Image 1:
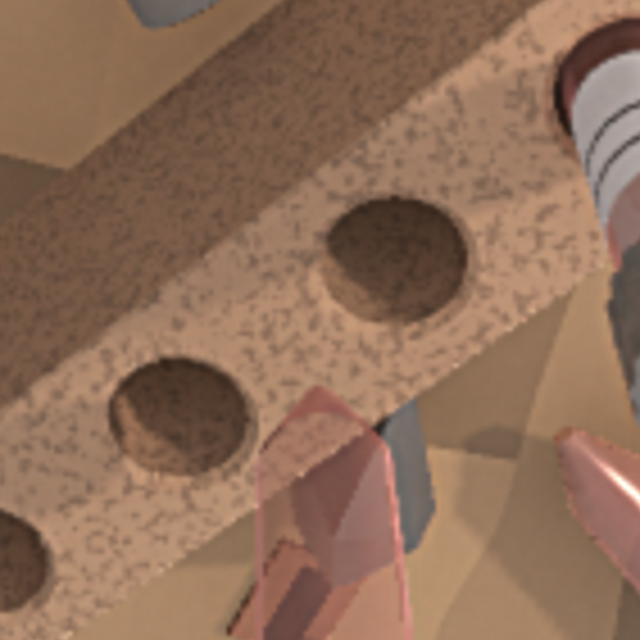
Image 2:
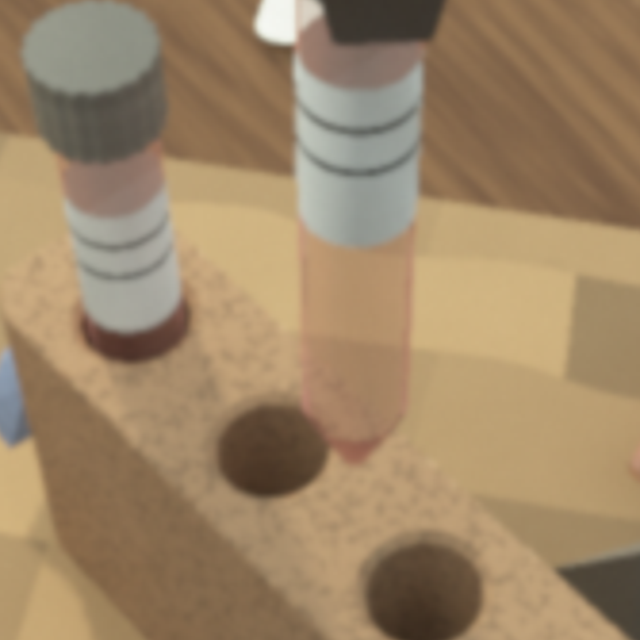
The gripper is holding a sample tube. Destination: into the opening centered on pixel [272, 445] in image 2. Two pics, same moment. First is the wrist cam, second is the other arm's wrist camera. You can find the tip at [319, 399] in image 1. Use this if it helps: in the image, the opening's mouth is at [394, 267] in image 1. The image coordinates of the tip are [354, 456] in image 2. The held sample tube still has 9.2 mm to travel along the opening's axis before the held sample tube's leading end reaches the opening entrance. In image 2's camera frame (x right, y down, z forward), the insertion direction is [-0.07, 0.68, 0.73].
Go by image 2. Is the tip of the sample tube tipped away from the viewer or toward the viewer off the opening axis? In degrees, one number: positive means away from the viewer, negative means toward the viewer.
-2.4
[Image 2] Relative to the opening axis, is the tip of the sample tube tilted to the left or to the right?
left
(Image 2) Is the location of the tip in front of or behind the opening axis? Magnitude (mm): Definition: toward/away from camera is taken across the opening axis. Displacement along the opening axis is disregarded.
in front, 9.5 mm
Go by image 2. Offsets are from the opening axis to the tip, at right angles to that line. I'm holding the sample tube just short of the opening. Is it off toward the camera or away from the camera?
It's off toward the camera.
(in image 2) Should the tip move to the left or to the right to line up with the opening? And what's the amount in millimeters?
left, 12.1 mm
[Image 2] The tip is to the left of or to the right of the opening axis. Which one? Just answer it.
right
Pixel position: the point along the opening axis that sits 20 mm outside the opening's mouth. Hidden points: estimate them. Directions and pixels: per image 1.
[400, 356]
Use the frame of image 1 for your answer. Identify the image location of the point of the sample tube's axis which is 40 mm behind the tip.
[334, 633]
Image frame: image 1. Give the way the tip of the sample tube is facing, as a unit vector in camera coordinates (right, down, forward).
[-0.06, -0.48, 0.87]
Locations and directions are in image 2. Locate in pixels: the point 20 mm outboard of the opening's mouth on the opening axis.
[265, 367]
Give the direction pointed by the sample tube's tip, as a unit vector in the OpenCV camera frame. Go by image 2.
[-0.09, 0.71, 0.70]
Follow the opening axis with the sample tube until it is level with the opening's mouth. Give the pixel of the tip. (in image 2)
[356, 490]
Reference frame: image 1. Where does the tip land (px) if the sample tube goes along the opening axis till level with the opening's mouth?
[319, 358]
